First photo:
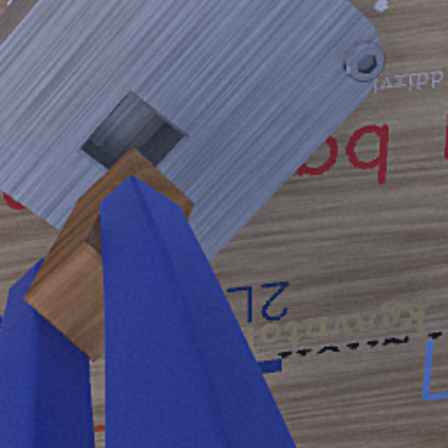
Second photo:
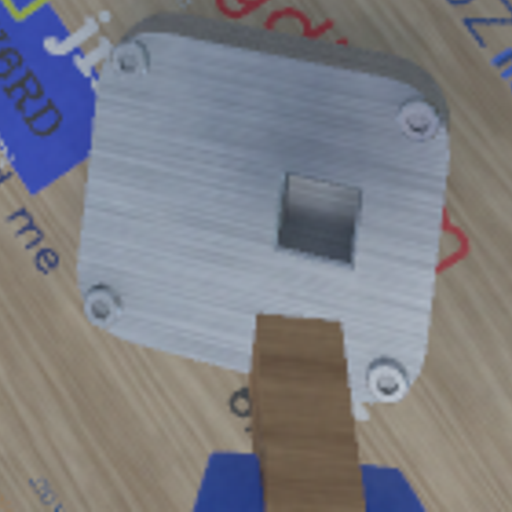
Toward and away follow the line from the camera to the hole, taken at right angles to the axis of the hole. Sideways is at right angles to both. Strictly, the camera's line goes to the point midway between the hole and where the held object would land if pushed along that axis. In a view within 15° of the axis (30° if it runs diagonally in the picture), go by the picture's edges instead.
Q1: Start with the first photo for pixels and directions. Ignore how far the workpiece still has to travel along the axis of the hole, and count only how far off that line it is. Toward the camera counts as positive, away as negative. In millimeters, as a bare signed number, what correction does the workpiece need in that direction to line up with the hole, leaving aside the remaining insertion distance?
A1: -5.1
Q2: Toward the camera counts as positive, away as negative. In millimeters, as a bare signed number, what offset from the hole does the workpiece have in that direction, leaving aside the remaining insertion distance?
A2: 5.1
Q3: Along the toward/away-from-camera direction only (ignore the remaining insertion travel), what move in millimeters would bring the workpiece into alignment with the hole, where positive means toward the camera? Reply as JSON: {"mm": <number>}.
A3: {"mm": -5.1}
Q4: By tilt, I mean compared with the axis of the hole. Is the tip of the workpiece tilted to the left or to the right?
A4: The tip is tilted to the right.
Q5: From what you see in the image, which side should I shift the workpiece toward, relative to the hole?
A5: The right
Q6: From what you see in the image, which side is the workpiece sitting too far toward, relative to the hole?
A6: The left
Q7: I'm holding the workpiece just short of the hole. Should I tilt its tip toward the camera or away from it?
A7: Toward the camera.
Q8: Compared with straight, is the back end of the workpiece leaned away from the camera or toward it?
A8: Toward the camera
